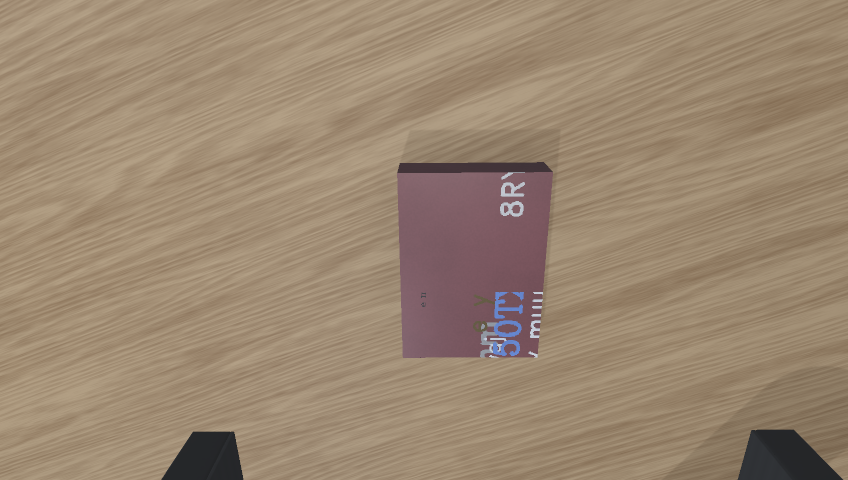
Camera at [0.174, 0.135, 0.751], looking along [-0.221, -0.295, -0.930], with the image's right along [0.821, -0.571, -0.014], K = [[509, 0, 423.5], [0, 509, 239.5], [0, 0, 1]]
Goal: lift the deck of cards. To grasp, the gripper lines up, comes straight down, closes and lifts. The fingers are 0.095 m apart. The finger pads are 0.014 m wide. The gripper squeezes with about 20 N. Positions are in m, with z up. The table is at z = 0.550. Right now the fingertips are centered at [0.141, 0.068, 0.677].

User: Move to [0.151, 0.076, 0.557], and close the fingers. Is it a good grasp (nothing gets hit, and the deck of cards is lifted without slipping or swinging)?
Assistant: Yes

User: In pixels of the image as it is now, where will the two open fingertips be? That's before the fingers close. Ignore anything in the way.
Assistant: [349, 206] and [587, 203]
